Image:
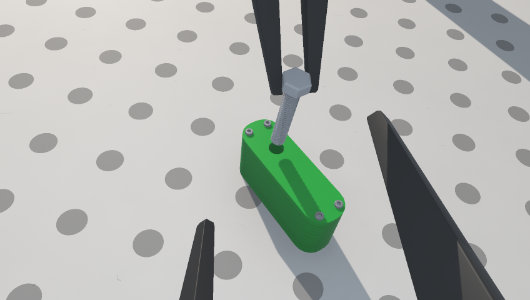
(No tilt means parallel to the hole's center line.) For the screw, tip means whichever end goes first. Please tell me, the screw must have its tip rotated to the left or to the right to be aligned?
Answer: To the right.
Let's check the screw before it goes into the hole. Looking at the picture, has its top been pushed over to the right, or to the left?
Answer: Right
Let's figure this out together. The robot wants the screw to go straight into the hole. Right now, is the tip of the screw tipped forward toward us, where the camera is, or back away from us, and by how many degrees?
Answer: Back away from us, 5 degrees.
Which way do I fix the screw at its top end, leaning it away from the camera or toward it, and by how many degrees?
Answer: Away from the camera, 5°
